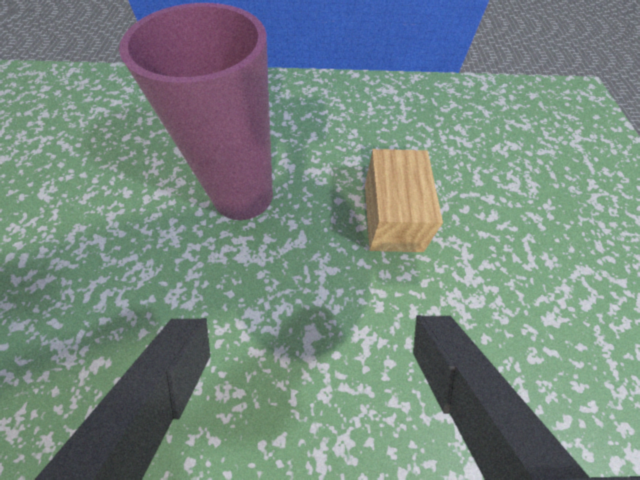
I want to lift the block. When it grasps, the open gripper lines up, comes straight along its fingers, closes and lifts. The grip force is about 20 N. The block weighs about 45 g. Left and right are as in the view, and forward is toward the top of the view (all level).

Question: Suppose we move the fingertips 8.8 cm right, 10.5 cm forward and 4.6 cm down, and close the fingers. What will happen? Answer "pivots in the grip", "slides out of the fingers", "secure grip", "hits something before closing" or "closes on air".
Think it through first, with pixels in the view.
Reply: Open fingertips: (381, 198) and (498, 198)
Their height above the table: 1.1 cm
Way in: a finger hits the block at (396, 221).
Answer: hits something before closing

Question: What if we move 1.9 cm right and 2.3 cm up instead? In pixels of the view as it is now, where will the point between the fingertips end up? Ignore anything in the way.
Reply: (367, 320)

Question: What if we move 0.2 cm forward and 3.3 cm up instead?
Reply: (312, 306)

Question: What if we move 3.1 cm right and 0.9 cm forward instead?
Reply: (386, 315)

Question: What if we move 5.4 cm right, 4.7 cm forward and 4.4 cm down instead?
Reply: (403, 273)

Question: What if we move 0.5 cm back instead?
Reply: (312, 348)

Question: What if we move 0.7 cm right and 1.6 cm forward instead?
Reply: (328, 297)

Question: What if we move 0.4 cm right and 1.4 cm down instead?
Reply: (321, 343)

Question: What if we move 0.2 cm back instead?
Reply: (313, 340)
